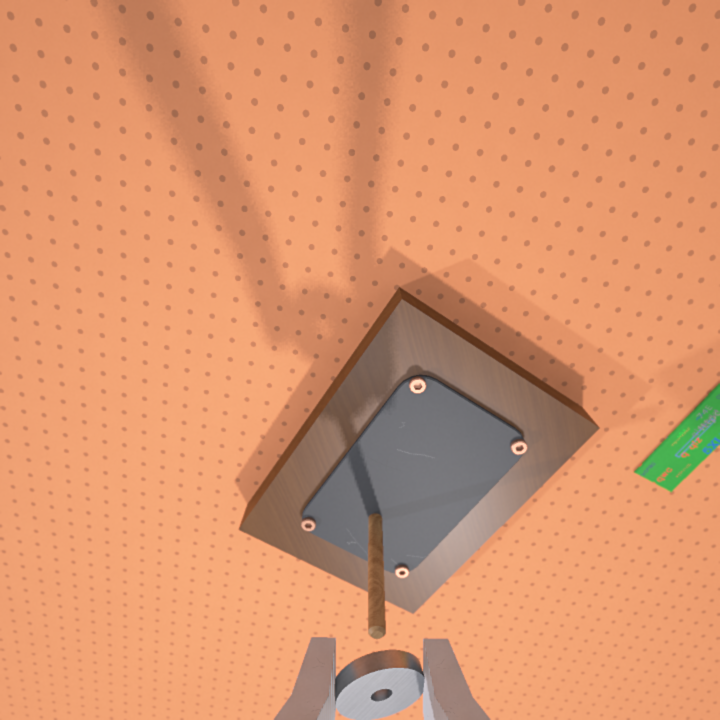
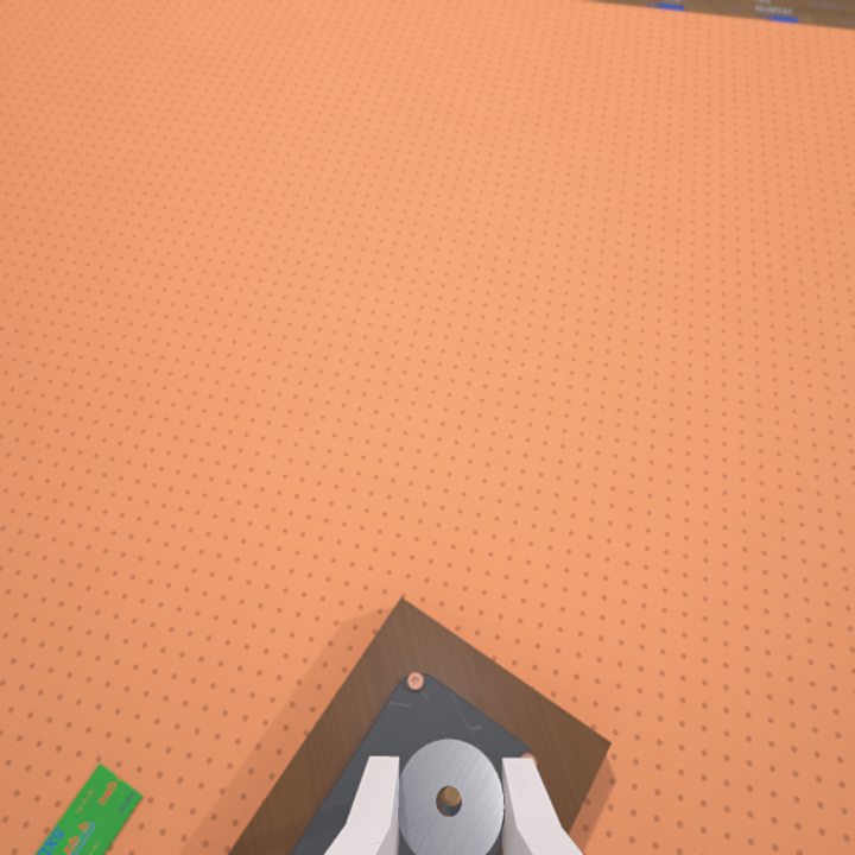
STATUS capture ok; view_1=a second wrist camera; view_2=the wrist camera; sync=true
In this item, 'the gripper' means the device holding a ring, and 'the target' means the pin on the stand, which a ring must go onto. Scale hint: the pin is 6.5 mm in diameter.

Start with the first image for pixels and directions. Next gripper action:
Tilt the ring's back end 12° to the left and 6° nearer to the camera, pivoting on its leading end. Then push it straight on.
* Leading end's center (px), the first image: [377, 676]
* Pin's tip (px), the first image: [377, 635]
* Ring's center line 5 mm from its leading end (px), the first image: [381, 692]
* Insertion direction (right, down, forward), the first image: [0.01, -0.41, 0.91]
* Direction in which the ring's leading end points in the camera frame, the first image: [-0.20, -0.49, 0.85]
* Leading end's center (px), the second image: [452, 800]
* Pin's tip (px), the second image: [451, 793]
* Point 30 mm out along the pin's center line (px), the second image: [454, 810]
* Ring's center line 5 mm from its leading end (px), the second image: [449, 801]
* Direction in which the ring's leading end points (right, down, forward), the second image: [0.22, 0.51, 0.83]
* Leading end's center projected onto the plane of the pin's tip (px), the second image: [451, 793]
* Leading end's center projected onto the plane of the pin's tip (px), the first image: [377, 635]
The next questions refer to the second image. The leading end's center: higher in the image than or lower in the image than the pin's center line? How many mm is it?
0 mm
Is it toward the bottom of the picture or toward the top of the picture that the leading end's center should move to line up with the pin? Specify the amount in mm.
0 mm
